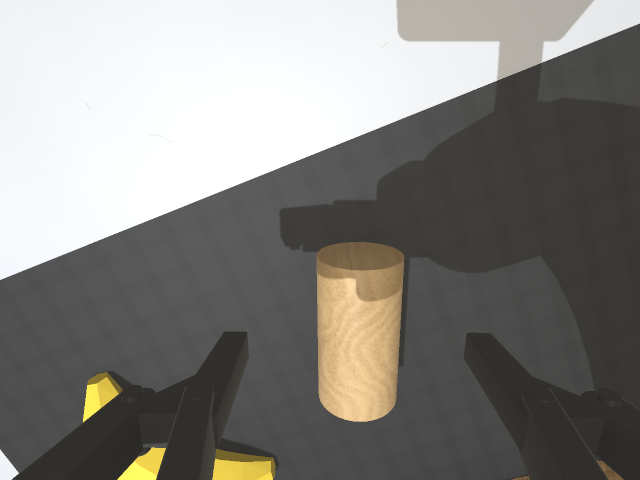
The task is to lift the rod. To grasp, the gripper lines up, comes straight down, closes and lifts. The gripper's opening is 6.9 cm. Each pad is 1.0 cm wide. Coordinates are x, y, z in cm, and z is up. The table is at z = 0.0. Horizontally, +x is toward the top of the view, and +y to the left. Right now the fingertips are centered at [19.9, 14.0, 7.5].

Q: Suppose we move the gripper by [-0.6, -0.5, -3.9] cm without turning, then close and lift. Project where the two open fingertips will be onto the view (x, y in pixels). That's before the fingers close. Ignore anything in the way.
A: [279, 307] and [442, 307]

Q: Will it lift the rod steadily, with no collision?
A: No
